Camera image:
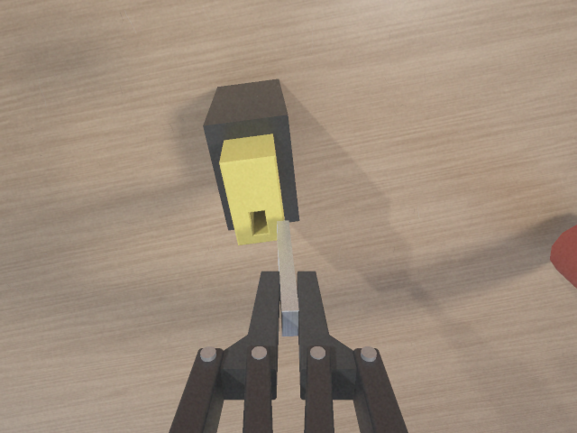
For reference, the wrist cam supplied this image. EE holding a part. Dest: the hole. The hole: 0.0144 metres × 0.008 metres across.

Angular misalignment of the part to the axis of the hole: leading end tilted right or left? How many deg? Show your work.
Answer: Leading end at [282, 231]
50 mm back along its center line: [288, 294]
If it were straight, that would be at [290, 300]
The difference has a component of 2.5 px left
At about 2.46 px/mm, that's 2.5 / 2.46 = 1.0 mm
Its back end leans asin(1.0 / 50) = 1° that way, so its leading end points right
Answer: 1 degree right
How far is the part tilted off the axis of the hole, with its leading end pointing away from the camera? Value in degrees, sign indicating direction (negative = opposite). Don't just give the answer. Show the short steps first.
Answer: Leading end at [282, 231]
50 mm back along its center line: [288, 294]
If it were straight, that would be at [290, 300]
The difference has a component of 6.1 px towards the camera
At about 1.78 px/mm, that's 6.1 / 1.78 = 3.4 mm
Its back end leans asin(3.4 / 50) = 4° that way, so its leading end points away from the camera
Answer: 4
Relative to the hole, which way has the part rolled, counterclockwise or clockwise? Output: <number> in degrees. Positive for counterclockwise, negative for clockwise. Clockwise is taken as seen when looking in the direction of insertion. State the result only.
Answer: -6
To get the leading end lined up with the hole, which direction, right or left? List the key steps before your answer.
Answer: Leading end at [282, 231], hole at [259, 223]
Gap along the axis ≈ 5.1 mm
Pushed straight in, it lands at [282, 225]
Its miss has a component of 22.9 px right
Scale that way ≈ 1.88 px/mm
Offset = 22.9 / 1.88 = 12.2 mm
Answer: Left
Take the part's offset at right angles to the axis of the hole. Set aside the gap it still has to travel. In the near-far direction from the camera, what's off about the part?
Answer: It's too far from the camera.
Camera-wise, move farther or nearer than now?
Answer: Nearer
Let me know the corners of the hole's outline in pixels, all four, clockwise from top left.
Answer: [249, 213], [264, 211], [268, 233], [253, 235]
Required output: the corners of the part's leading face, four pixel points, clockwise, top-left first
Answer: [276, 220], [288, 220], [288, 241], [277, 241]
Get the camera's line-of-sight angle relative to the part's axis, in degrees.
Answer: 31
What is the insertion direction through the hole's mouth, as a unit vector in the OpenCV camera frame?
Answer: [-0.08, -0.53, 0.84]
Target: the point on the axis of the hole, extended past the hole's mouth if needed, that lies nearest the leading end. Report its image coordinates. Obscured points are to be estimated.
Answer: [259, 228]
